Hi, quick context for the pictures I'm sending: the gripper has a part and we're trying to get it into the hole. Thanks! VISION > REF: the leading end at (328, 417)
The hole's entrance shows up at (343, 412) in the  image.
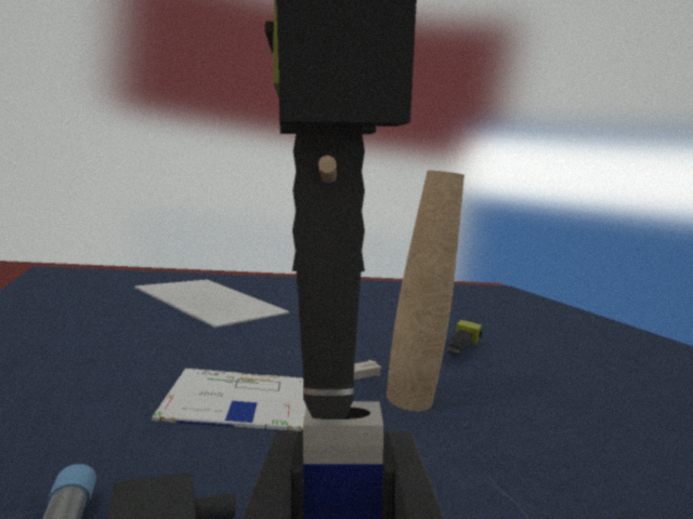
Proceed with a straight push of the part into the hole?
No. Swing the part's back end 11.3° toward the camera, pivoting on its leading end. Shift the part 2.9 mm right and 4.7 mm away from the camera. Then push it straight in.

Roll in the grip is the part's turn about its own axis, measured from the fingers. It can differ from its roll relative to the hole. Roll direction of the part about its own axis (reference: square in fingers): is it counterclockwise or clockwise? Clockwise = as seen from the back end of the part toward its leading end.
Clockwise

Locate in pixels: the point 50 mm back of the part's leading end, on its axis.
(329, 162)

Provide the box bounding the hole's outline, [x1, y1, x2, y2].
[316, 406, 370, 419]

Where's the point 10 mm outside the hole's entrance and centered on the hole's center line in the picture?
(343, 366)

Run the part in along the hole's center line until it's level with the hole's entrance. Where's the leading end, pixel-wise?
(328, 425)

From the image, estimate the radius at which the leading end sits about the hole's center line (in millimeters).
5.5 mm
